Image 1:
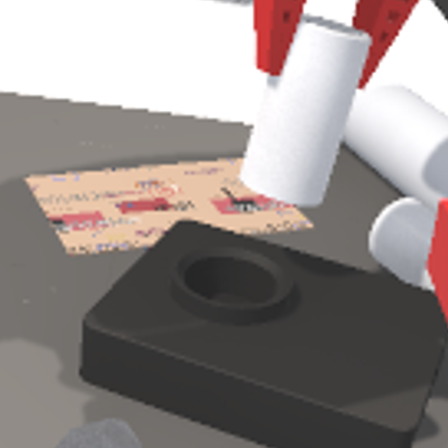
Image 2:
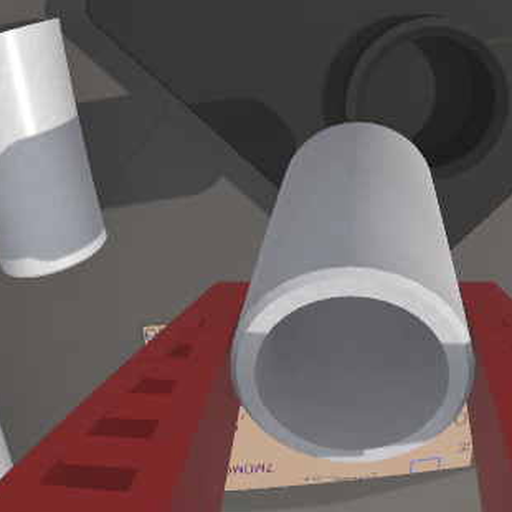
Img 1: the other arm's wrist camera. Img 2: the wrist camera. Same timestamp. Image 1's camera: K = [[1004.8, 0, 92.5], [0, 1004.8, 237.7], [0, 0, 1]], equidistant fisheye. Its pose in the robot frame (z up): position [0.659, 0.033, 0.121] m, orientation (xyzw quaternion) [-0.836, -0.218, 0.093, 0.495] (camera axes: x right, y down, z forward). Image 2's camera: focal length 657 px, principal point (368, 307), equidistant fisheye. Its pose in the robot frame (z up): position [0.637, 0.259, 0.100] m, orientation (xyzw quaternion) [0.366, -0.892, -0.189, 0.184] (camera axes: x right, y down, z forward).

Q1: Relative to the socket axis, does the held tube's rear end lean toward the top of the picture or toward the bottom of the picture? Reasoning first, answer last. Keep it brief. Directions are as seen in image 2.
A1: Tip at (358, 194)
30 mm back along its center line: (354, 294)
If it were straight, that would be at (405, 279)
The difference has a component of 12.6 px toward the bottom of the picture
At about 7.91 px/mm, that's 12.6 / 7.91 = 1.6 mm
Its rear end leans asin(1.6 / 30) = 3° that way, so its tip points toward the top of the picture
Final answer: down
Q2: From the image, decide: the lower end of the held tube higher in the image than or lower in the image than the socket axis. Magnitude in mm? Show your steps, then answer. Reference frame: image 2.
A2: Tip at (358, 194), socket at (434, 105)
Gap along the axis ≈ 18.3 mm
Pushed straight in, it lands at (340, 162)
Its miss has a component of 53.4 px toward the bottom of the picture
Scale that way ≈ 5.38 px/mm
Offset = 53.4 / 5.38 = 9.9 mm
Final answer: lower, 9.9 mm
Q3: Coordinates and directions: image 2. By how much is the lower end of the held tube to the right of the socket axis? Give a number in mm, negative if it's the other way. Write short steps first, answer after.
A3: Tip at (358, 194), socket at (434, 105)
Gap along the axis ≈ 18.3 mm
Pushed straight in, it lands at (340, 162)
Its miss has a component of 94.4 px to the left
Scale that way ≈ 5.47 px/mm
Offset = 94.4 / 5.47 = 17.3 mm
Final answer: -17.3
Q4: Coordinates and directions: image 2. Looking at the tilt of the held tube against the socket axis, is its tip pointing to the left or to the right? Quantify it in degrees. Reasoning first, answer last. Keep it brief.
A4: Tip at (358, 194)
30 mm back along its center line: (354, 294)
If it were straight, that would be at (405, 279)
The difference has a component of 49.6 px to the left
At about 8.71 px/mm, that's 49.6 / 8.71 = 5.7 mm
Its rear end leans asin(5.7 / 30) = 11° that way, so its tip points to the right
Final answer: right, 11°
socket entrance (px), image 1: (231, 274)
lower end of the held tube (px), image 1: (280, 188)
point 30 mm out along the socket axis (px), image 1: (247, 170)
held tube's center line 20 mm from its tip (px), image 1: (301, 117)
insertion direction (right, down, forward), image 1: [-0.06, 0.87, 0.49]
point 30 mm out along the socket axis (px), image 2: (496, 147)
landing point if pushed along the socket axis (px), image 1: (270, 247)
